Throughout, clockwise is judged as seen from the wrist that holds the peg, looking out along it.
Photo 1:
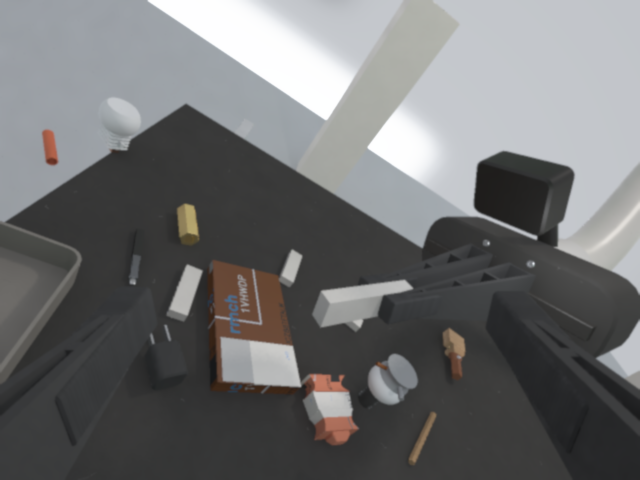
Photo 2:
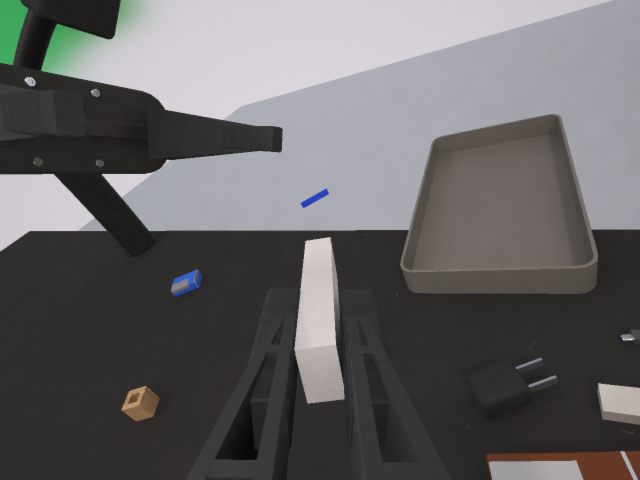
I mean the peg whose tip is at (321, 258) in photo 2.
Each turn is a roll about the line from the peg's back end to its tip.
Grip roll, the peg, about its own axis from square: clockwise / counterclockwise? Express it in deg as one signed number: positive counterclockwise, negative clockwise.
+10

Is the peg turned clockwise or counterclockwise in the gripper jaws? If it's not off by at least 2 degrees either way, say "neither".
Counterclockwise
